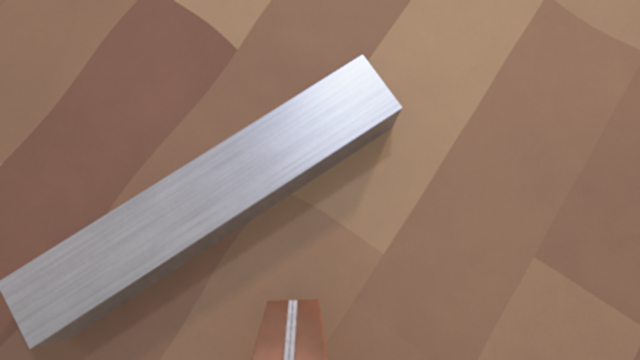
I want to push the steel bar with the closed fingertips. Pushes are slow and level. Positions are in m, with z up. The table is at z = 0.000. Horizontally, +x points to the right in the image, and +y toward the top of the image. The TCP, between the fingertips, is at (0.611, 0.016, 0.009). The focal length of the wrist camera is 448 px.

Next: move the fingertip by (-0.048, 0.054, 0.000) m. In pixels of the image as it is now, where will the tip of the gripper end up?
(172, 174)

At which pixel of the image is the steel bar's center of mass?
(215, 197)

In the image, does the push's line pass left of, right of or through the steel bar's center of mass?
Left of it

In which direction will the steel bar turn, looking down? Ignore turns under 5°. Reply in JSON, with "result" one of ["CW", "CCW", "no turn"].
{"result": "CW"}
